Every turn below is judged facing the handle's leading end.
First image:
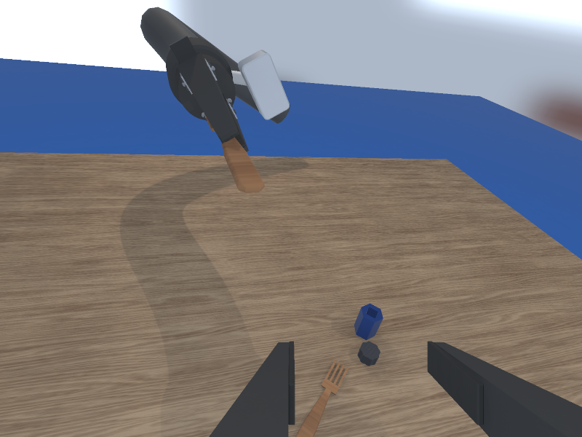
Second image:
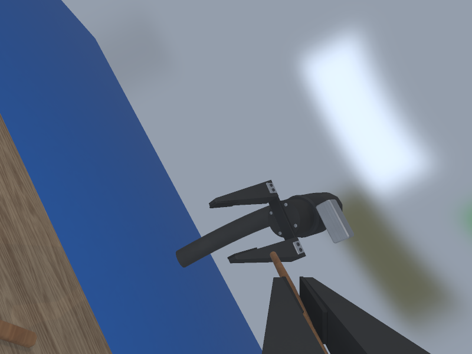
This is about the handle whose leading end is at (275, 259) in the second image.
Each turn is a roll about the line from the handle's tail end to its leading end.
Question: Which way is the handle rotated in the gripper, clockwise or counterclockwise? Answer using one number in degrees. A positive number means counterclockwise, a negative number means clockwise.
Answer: -29.4
